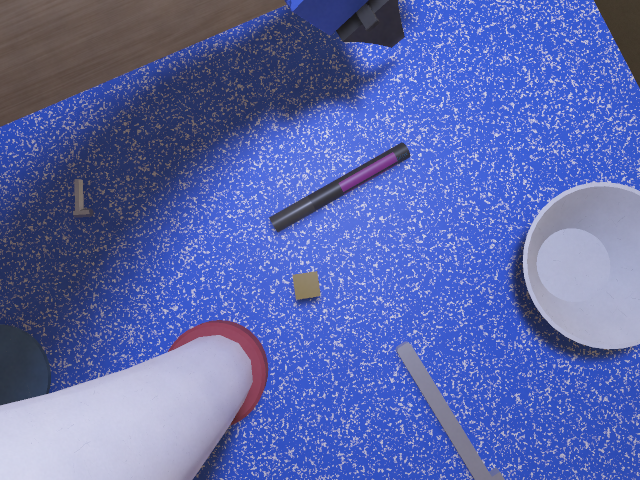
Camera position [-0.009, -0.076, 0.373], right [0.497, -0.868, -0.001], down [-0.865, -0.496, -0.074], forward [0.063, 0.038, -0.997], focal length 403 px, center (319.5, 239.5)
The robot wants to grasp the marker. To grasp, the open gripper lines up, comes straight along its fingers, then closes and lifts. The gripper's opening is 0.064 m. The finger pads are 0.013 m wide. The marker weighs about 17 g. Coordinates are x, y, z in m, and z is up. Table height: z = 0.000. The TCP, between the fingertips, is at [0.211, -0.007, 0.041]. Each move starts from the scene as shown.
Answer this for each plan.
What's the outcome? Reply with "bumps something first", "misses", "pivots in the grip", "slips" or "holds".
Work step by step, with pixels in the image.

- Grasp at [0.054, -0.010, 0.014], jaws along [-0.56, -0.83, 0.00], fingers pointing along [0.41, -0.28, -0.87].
Open fingertips: [276, 141] and [306, 204]
Their height above the table: 0.014 m
Way in: a finger hits the marker at [300, 208].
Answer: bumps something first

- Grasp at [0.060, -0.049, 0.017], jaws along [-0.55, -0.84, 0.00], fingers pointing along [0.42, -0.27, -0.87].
Open fingertips: [316, 156] and [349, 219]
Their height above the table: 0.017 m
Way in: clear.
The fingers overlap it by 0.003 m from their tips.
They meet a corner or a slope.
That's too steep for friction to hold.
Answer: slips

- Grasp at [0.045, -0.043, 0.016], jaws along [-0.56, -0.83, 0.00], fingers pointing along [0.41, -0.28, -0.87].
Open fingertips: [303, 167] and [334, 230]
Their height above the table: 0.016 m
Way in: clear.
The fingers overlap it by 0.004 m from their tips.
They meet a corner or a slope.
That's too steep for friction to hold.
Answer: slips
